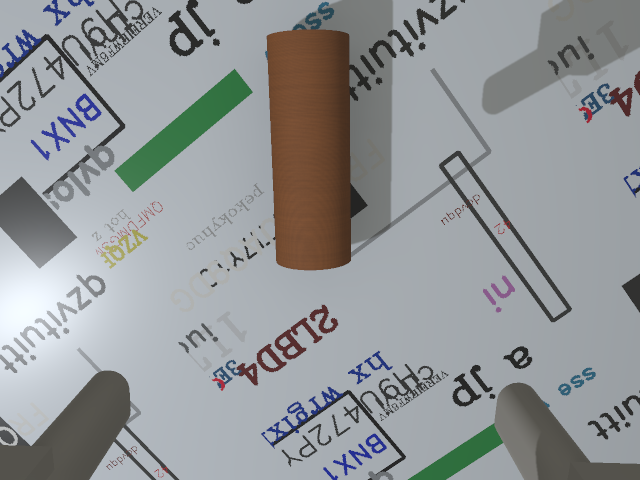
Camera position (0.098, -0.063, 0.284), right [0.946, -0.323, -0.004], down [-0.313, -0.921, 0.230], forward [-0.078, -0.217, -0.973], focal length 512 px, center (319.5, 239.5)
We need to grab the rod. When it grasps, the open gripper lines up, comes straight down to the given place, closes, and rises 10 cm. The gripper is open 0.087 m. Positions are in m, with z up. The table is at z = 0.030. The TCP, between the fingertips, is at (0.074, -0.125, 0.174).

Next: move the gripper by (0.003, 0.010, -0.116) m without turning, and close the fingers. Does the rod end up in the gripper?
No

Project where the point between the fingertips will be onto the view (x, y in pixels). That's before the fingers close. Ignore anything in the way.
(317, 245)

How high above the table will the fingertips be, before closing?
0.028 m

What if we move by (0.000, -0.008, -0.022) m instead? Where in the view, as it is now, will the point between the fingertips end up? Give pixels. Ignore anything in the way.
(323, 386)

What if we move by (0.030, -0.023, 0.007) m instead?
(468, 467)

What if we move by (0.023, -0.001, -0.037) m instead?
(386, 319)

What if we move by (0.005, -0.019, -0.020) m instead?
(353, 418)

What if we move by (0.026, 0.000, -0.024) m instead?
(401, 330)
